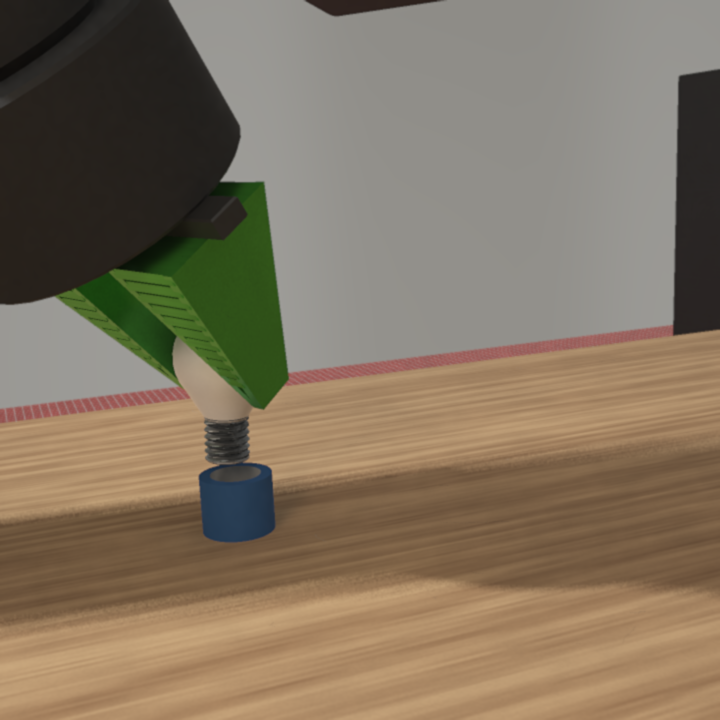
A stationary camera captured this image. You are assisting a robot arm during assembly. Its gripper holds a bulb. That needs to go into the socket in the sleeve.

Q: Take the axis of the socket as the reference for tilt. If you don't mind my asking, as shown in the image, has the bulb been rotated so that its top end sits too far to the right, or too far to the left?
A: Its top end sits 2° too far to the right.

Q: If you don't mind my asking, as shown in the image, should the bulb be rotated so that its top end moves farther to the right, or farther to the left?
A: Its top end should move 2° farther to the left.

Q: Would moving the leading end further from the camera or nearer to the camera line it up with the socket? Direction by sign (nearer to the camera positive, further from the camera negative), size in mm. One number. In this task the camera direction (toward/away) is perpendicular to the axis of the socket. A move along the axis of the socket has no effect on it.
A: 3.2

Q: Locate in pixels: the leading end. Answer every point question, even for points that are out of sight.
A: (227, 458)

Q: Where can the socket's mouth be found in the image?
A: (235, 473)

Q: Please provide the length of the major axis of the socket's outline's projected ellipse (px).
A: 51 px

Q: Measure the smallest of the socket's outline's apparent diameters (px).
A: 15 px

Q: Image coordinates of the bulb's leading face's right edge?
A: (249, 457)

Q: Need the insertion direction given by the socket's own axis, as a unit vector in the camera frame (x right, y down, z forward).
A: [0.05, 0.98, 0.20]

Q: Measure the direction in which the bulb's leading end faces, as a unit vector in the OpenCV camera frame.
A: [0.00, 0.98, 0.20]

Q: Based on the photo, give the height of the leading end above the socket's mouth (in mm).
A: 4.0 mm

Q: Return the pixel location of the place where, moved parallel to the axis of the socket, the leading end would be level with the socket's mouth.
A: (228, 471)
